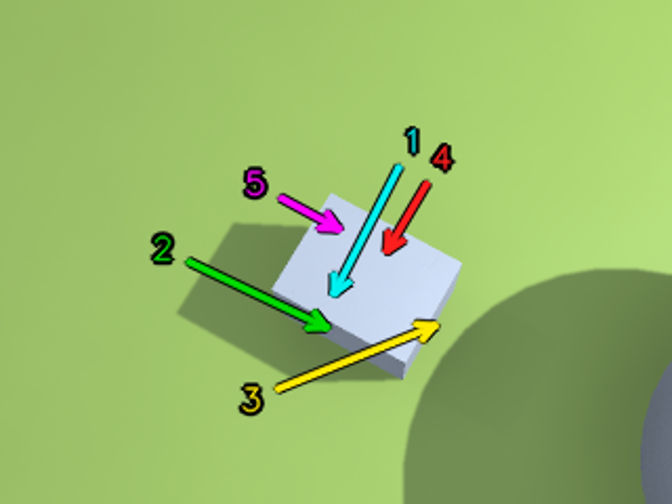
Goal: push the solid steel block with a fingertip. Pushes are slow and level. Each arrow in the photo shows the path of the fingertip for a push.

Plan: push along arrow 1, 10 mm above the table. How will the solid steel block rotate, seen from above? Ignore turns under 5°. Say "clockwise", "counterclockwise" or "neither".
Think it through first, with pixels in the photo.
The push goes from (398, 167) to (334, 293).
In the photo, it goes mostly down.
The center of mass is at (368, 290).
The push's line passes left of the center of mass.
Pushing down, left of the center of mass, turns it counterclockwise.
Answer: counterclockwise
